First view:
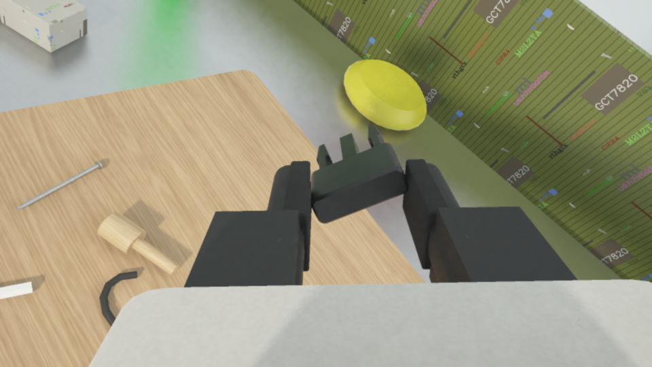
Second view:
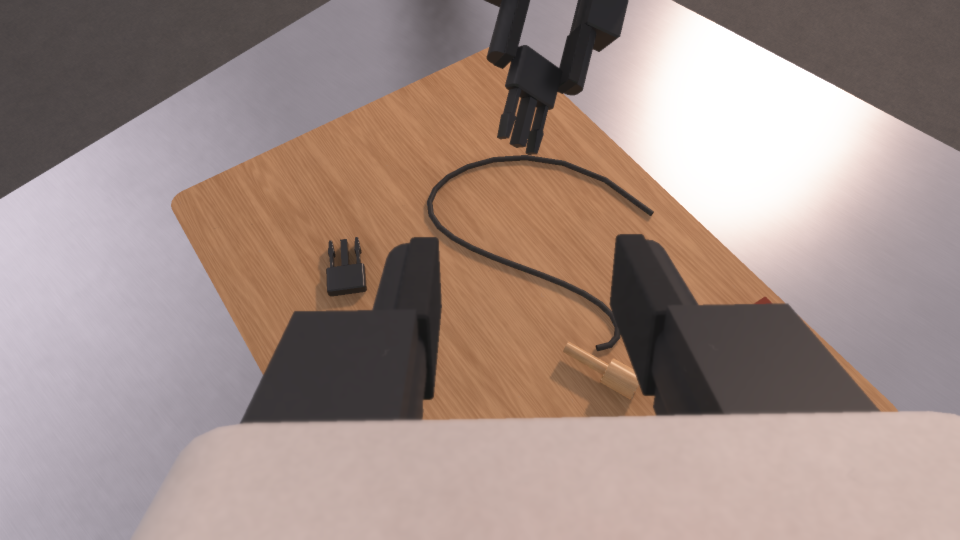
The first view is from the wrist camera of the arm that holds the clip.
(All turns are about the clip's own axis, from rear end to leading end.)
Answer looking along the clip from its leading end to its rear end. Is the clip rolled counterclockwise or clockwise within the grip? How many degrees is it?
clockwise, 23°
